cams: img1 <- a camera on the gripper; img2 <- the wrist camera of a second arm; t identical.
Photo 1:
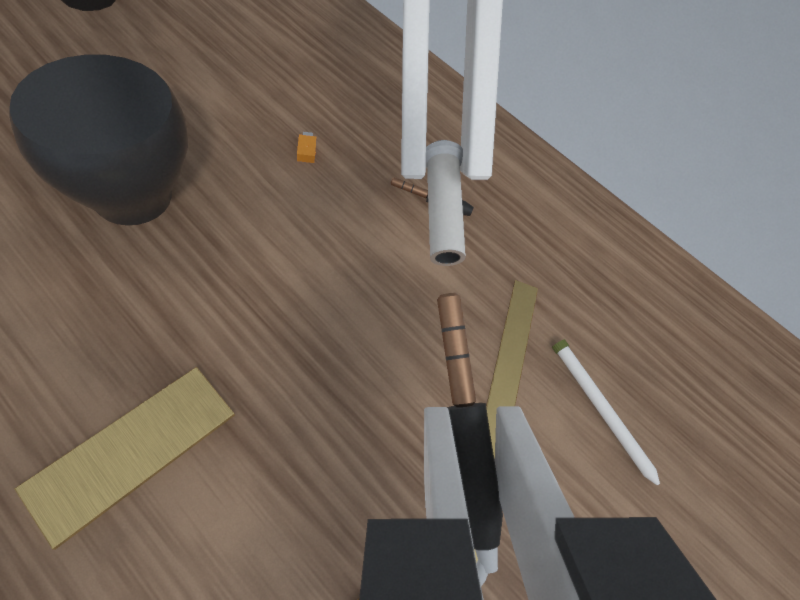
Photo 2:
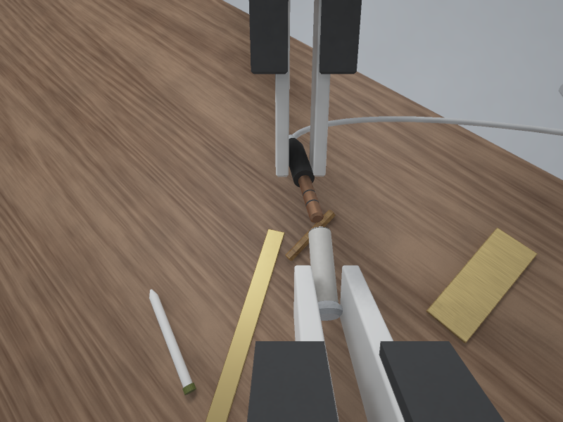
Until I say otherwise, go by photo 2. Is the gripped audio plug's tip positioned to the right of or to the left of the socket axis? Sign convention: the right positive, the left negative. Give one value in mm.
-0.6
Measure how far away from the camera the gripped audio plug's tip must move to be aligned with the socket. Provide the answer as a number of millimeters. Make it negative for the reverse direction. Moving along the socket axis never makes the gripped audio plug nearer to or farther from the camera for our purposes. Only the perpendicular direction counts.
-3.9
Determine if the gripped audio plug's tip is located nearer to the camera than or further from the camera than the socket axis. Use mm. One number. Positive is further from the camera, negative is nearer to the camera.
3.9
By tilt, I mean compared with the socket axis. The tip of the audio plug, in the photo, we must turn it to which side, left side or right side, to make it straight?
left
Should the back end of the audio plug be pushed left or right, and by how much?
Right, 10°
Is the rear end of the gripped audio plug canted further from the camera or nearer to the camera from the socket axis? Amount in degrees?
Further, 15°
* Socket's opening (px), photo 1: (447, 257)
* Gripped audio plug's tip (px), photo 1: (448, 294)
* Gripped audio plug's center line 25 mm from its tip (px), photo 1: (462, 387)
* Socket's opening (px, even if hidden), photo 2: (319, 232)
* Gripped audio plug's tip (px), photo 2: (317, 219)
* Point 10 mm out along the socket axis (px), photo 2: (317, 212)
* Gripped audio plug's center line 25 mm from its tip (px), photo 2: (306, 185)
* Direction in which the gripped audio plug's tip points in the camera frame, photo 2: [0.15, 0.66, -0.74]
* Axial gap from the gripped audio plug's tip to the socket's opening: 9.0 mm
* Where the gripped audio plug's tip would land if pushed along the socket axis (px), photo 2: (318, 236)
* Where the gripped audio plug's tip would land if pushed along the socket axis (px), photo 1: (446, 264)
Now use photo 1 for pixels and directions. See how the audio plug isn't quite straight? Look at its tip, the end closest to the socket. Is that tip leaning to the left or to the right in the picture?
Left
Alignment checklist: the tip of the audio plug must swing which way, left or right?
right
